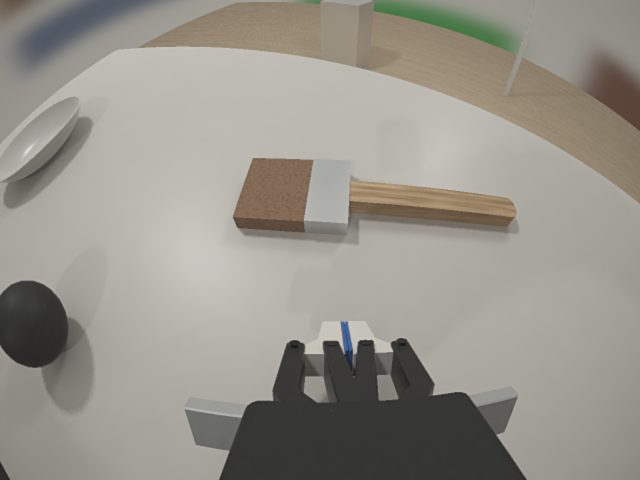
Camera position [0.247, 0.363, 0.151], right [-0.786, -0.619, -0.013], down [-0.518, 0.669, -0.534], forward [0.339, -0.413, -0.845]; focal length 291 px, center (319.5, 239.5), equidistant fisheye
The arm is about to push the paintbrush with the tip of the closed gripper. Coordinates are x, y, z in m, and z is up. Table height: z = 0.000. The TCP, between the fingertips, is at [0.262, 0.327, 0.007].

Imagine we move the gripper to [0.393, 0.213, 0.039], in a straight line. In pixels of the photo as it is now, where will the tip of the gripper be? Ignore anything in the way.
[293, 91]

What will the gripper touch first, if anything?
Nothing

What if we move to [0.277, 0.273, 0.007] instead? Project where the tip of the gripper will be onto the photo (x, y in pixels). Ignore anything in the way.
[377, 243]

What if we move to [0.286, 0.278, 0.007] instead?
[361, 240]
